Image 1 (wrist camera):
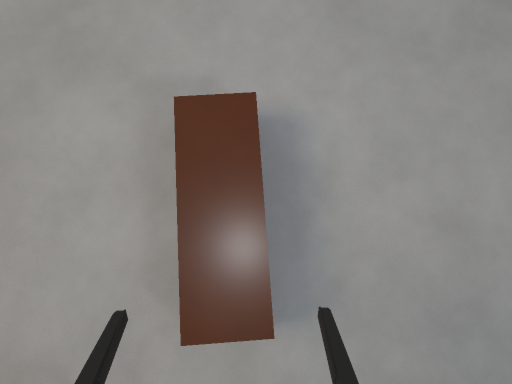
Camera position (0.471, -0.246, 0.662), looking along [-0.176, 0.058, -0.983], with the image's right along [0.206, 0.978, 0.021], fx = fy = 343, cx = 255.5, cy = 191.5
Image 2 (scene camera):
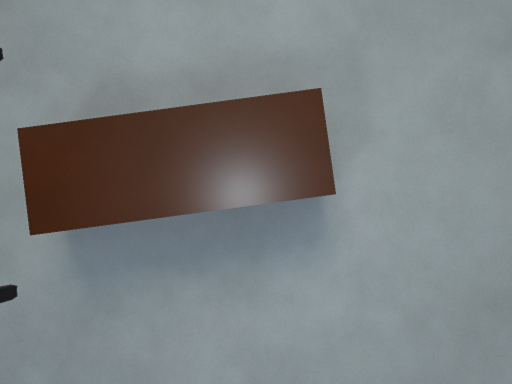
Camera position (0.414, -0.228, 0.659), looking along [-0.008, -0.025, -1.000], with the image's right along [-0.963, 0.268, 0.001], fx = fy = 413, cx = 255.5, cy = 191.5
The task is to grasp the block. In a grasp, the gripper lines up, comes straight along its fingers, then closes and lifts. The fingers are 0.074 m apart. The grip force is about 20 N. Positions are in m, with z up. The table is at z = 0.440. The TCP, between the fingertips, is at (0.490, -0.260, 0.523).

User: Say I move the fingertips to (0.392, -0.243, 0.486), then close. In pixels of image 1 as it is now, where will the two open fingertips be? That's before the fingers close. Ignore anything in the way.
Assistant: (155, 110) and (291, 110)

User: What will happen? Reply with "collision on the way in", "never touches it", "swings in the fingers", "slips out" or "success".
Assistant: never touches it

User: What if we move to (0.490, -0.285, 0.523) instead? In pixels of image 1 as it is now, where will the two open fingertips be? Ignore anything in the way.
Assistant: (61, 328) and (255, 325)

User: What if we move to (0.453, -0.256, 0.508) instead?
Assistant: (134, 222) and (299, 220)
